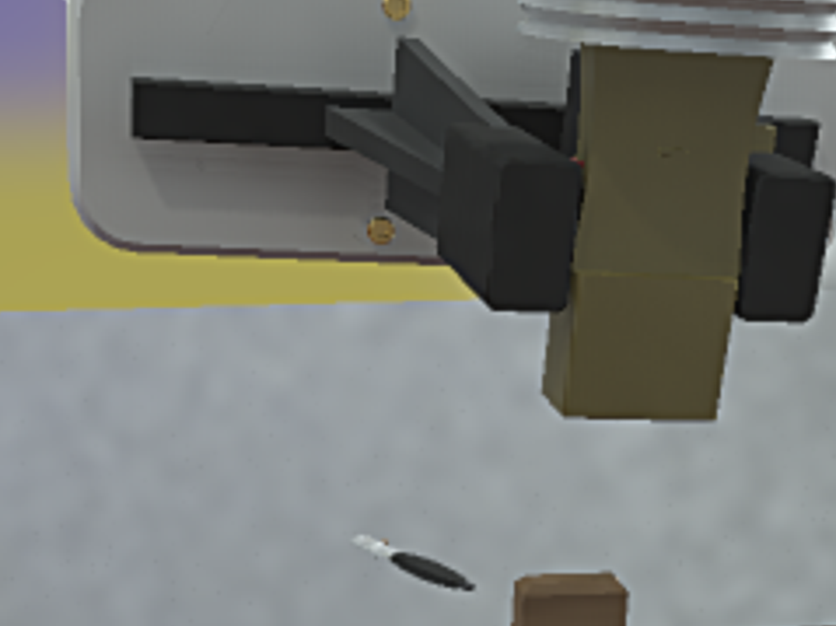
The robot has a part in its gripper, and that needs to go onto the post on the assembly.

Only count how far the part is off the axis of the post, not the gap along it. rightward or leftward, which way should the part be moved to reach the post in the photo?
leftward

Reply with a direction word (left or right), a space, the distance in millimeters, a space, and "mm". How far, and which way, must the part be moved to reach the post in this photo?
left 5.5 mm

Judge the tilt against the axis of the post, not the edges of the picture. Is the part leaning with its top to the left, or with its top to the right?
Top to the right
